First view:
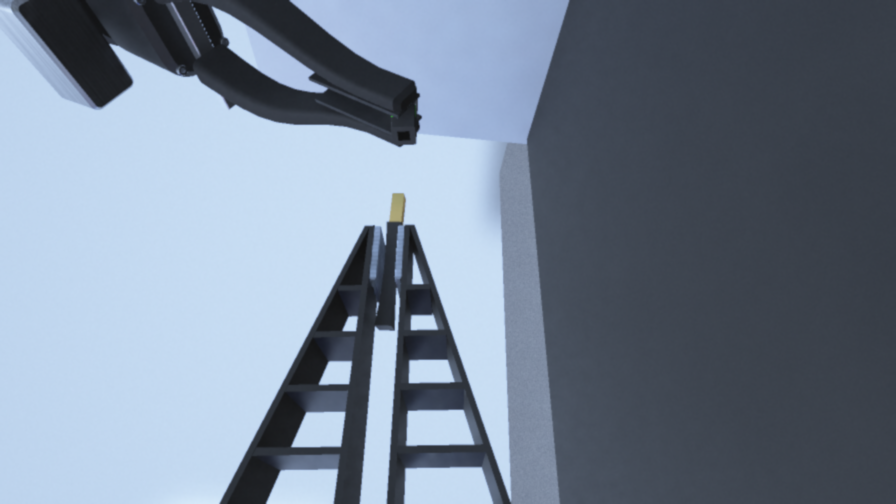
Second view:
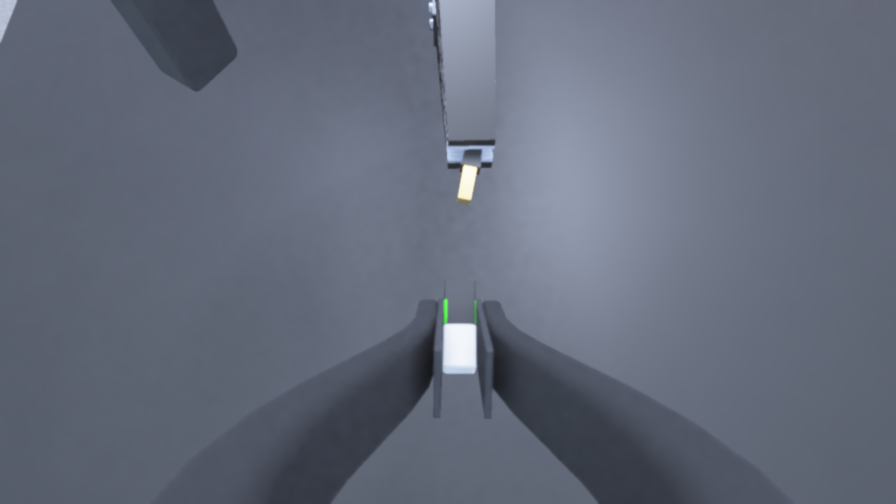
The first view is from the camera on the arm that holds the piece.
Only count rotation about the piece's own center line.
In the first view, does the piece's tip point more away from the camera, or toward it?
away
